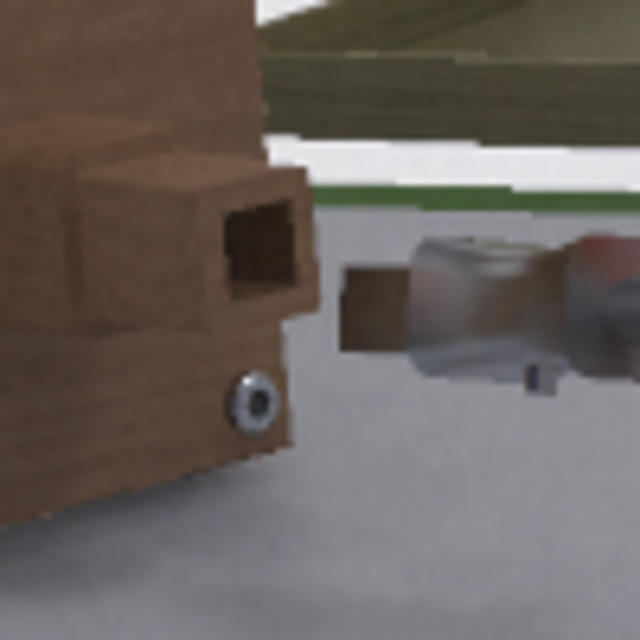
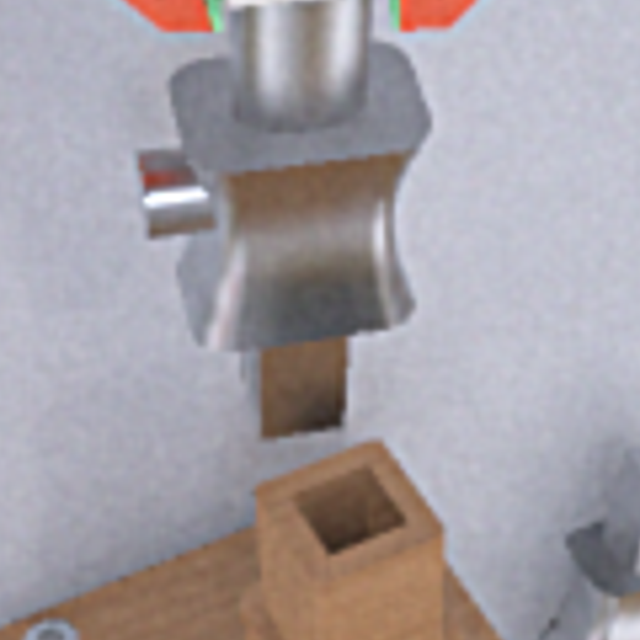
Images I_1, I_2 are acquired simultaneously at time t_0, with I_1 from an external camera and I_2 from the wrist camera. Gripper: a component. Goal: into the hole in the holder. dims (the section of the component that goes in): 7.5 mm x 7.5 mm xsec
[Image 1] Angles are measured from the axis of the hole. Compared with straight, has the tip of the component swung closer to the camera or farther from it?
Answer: farther
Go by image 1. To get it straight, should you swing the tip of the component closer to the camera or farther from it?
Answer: closer
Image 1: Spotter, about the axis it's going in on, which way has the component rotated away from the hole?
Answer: Clockwise
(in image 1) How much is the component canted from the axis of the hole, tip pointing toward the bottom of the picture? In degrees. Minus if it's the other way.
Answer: +6
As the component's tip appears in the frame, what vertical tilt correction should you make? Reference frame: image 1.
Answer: Tip tilted up
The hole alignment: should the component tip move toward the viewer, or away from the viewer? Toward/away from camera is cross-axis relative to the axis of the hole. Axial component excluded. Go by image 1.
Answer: toward
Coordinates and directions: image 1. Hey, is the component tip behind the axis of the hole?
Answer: yes
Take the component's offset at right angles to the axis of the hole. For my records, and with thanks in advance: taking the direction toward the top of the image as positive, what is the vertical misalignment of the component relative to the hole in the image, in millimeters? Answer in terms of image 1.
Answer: -3.8 mm
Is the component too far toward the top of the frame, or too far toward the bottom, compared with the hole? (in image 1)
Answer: Too far toward the bottom
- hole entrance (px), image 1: [260, 251]
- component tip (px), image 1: [371, 311]
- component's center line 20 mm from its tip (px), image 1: [525, 311]
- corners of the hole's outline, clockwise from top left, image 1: [222, 214], [290, 198], [298, 287], [229, 304]
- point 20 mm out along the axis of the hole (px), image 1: [415, 273]
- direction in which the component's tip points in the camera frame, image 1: [-0.72, -0.03, 0.70]
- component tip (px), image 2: [292, 402]
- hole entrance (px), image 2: [348, 509]
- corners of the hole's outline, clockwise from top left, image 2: [289, 495], [367, 464], [409, 523], [329, 556]
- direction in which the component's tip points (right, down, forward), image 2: [-0.07, 0.63, 0.77]
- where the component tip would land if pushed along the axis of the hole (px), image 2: [297, 484]
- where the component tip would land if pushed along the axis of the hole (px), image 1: [288, 299]
